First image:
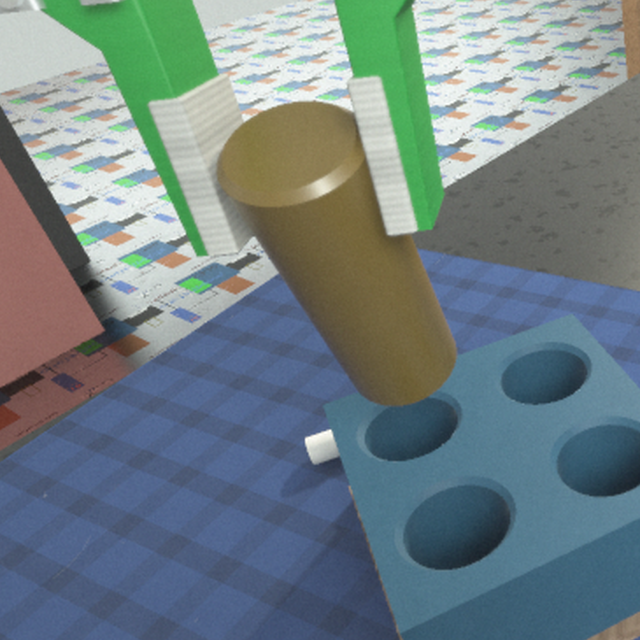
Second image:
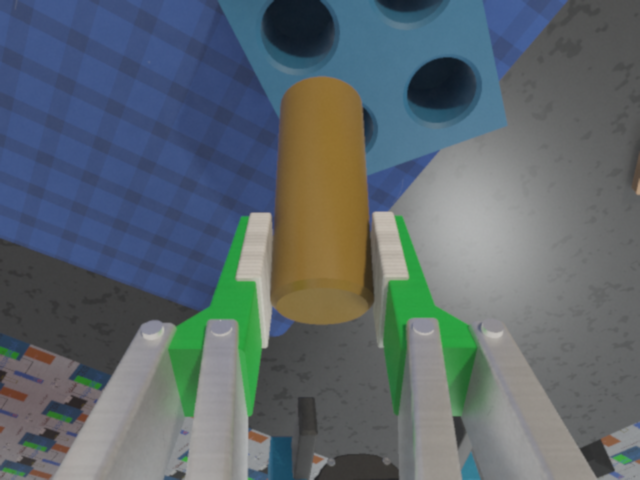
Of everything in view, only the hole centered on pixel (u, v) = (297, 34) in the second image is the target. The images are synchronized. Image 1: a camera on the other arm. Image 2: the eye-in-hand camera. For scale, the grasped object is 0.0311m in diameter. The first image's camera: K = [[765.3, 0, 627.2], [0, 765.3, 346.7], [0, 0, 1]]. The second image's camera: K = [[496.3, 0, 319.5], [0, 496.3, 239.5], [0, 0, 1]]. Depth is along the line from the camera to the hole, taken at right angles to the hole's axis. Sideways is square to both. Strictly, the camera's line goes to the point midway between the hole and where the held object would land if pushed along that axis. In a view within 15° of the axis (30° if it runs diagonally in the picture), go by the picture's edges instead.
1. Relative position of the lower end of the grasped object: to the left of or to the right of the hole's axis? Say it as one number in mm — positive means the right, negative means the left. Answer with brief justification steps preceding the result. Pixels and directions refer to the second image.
Tip at [321, 105], hole at [297, 34]
Gap along the axis ≈ 36.4 mm
Pushed straight in, it lands at [321, 69]
Its miss has a component of 25.0 px to the right
Scale that way ≈ 2.34 px/mm
Offset = 25.0 / 2.34 = 10.7 mm
Answer: +10.7
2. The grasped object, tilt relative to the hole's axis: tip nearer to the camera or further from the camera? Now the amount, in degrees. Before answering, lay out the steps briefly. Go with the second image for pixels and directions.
Tip at [321, 105]
50 mm back along its center line: [321, 214]
If it were straight, that would be at [321, 176]
The difference has a component of 42.7 px further from the camera
At about 2.6 px/mm, that's 42.7 / 2.6 = 16.4 mm
Its tail end leans asin(16.4 / 50) = 19° that way, so its tip points nearer to the camera
Answer: Nearer, 19 degrees
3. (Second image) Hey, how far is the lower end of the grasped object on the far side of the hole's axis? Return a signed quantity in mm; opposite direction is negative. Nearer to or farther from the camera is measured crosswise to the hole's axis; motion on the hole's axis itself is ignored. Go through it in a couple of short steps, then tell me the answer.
The second image: tip at [321, 105], hole at [297, 34]
The first image: tip at [405, 363], hole at [410, 423]
Let g be the gap along the axis, d the offset away from the second image's camera, and s the offset to the right in the second image
s ≈ 10.7 mm
In the second image it looks 23.8 mm out along the axis: 0.3 g + 0.95 d - 0.08 s = 23.8
In the first image it looks 17.2 mm out along the axis: 0.77 g - 0.58 d - 0.24 s = 17.2
Solving: g = 36.5 mm, d = 14.4 mm
Answer: +14.4
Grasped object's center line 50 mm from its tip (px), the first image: [346, 251]
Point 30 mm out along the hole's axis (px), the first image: [386, 353]
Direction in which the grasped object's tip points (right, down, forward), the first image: [0.04, 0.55, 0.83]
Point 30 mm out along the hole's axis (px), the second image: [294, 60]
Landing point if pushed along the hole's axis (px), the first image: [434, 451]
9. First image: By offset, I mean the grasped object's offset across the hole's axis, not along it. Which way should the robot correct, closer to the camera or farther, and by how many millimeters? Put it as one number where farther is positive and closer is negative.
+17.3 mm
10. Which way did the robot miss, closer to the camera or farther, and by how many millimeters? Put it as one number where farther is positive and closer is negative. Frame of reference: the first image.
-17.3 mm
